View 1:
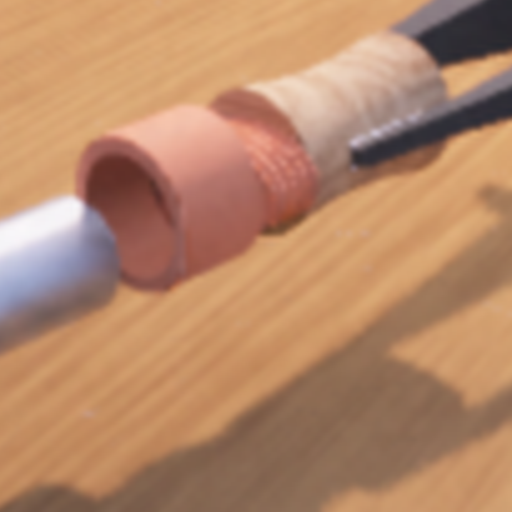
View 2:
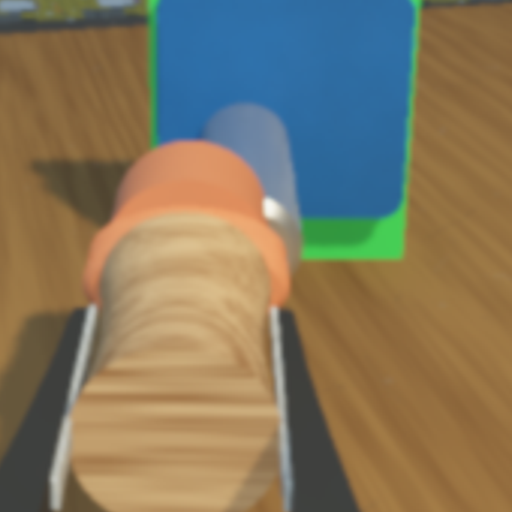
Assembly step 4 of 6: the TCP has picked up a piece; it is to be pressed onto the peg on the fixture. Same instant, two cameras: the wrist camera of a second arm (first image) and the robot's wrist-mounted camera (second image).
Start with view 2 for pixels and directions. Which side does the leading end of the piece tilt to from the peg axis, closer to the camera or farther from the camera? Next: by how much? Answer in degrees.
0.0°
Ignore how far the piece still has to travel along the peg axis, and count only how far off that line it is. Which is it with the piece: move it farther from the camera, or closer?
Move it farther from the camera, 8.9 mm.
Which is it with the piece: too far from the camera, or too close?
Too close to the camera, 8.9 mm.
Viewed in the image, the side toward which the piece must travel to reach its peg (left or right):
Right
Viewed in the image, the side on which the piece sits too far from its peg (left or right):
Left
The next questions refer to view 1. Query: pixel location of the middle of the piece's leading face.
[128, 216]
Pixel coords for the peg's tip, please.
[88, 250]
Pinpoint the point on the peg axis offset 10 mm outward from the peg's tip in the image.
[130, 232]
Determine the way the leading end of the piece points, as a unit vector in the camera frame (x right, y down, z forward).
[-0.73, 0.33, -0.60]
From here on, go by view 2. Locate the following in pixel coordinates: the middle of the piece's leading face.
[190, 210]
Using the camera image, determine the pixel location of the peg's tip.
[248, 252]
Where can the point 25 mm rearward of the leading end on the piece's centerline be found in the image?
[186, 273]
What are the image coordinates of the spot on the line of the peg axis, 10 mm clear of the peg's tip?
[250, 277]
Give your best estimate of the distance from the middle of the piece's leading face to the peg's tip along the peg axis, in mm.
0.7
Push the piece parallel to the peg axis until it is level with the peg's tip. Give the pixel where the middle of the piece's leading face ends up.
[191, 209]
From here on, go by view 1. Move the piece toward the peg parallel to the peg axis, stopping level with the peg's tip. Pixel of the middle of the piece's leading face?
[125, 217]
